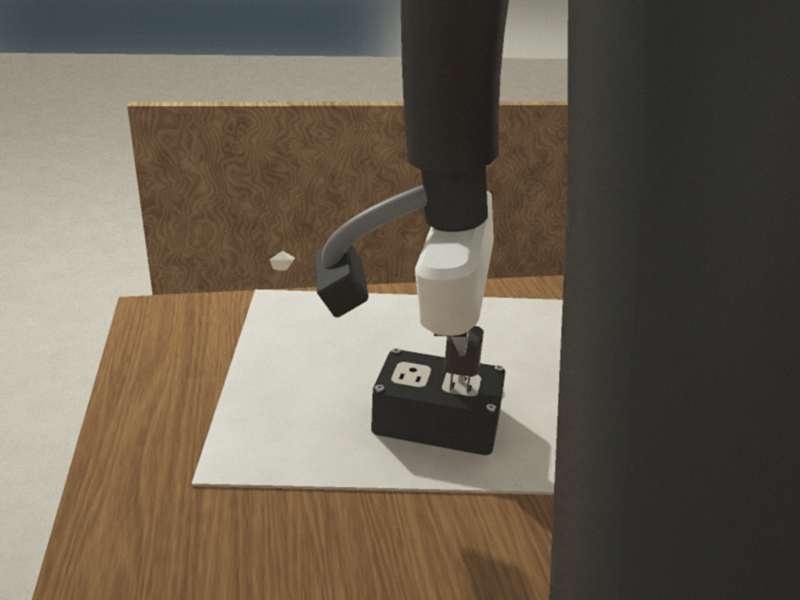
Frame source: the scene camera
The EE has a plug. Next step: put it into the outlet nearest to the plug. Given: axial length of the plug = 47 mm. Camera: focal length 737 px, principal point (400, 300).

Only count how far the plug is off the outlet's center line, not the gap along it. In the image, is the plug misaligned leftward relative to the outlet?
Yes

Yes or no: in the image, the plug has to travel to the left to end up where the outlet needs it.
No

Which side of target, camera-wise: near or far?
Near.

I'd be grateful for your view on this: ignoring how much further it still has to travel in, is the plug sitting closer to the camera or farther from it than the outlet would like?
closer

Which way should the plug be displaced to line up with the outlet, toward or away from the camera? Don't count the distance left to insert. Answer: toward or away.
away
